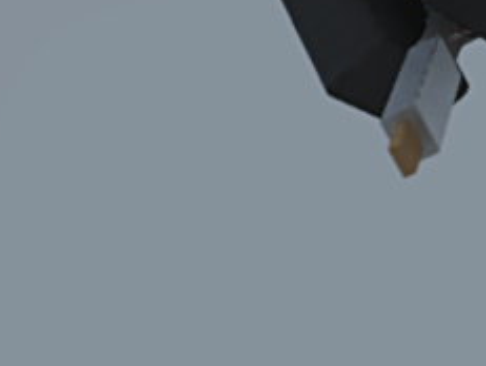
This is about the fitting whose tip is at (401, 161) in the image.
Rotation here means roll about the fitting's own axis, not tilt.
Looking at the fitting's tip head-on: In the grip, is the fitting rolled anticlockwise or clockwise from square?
Clockwise
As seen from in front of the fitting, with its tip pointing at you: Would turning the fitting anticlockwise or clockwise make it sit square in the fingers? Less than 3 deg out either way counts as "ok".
Anticlockwise
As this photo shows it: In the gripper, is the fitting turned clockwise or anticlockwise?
Clockwise
